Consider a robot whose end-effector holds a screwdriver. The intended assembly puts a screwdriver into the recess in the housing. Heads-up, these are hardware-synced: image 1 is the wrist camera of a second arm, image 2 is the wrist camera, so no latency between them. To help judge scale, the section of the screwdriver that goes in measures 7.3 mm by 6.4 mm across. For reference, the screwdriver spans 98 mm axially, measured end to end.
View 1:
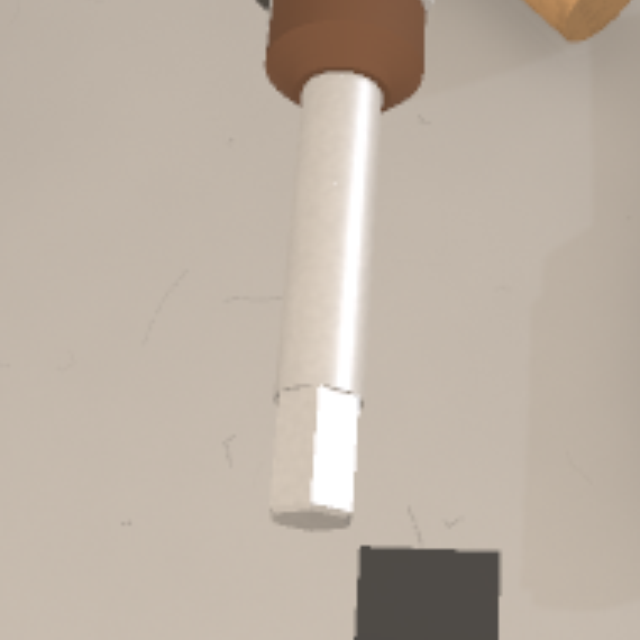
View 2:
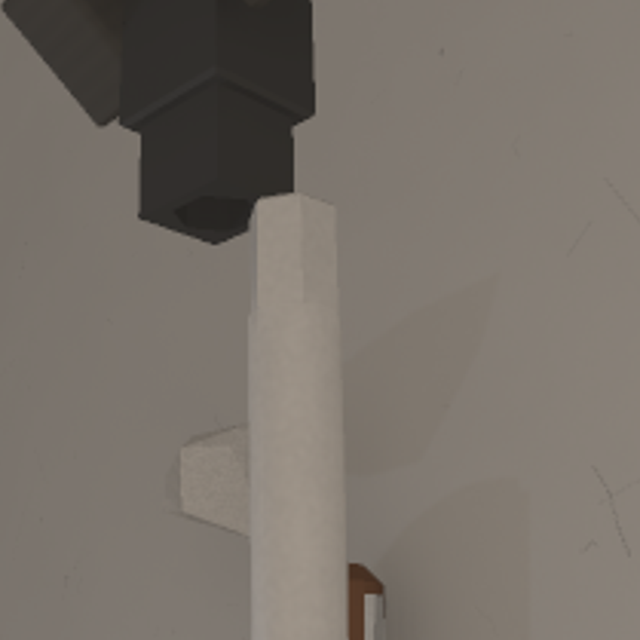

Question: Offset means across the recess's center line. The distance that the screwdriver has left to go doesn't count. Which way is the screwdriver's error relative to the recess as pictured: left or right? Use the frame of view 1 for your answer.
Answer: Left
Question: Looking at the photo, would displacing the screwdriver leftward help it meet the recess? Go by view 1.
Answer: No
